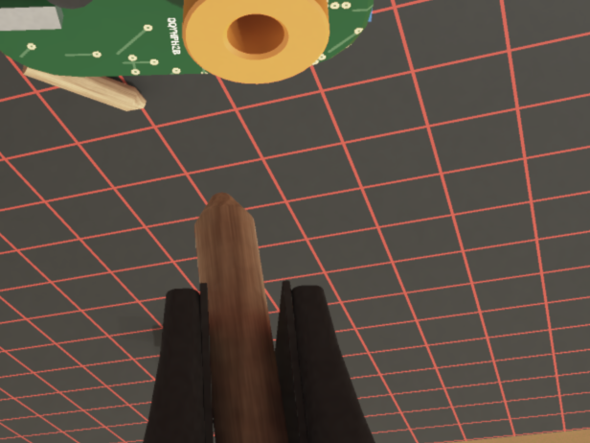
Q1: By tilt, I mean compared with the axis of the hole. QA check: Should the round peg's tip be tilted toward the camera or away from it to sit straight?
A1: The tip should be tilted 9° toward the camera.
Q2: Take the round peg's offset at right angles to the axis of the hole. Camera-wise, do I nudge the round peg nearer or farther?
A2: nearer
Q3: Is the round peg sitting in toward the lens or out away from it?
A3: out
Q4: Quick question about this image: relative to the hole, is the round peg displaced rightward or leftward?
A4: It's displaced leftward.
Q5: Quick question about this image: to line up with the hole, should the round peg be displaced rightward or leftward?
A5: It should be displaced rightward.
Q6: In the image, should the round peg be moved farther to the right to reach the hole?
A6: Yes
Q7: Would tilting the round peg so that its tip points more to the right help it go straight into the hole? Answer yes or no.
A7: yes
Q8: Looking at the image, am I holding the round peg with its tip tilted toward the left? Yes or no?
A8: Yes
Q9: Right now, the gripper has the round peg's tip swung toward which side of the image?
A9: Left
